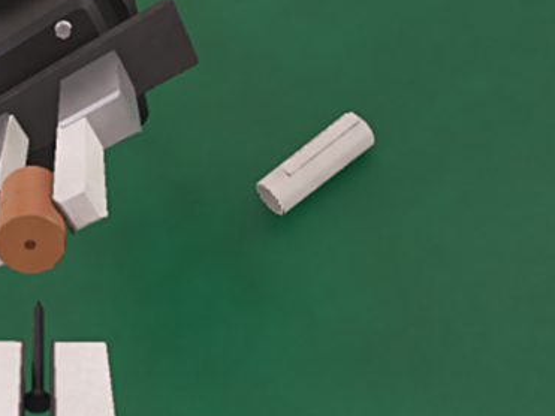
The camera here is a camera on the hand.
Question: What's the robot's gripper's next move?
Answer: Move the held nail 1.9 mm left and 0.6 mm farther from the camera. Then guide it straight in.
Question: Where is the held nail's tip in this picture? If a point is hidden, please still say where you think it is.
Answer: x=38, y=300
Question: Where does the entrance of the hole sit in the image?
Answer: x=30, y=244
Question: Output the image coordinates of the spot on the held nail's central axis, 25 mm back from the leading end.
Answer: x=37, y=394
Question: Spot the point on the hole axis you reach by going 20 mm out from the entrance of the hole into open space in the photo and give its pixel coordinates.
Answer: x=28, y=299
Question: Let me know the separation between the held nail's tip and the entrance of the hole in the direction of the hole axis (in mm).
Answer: 21.1 mm
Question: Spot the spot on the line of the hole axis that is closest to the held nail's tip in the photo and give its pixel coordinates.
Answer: x=28, y=303
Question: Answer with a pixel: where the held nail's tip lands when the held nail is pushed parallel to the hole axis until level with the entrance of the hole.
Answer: x=38, y=242
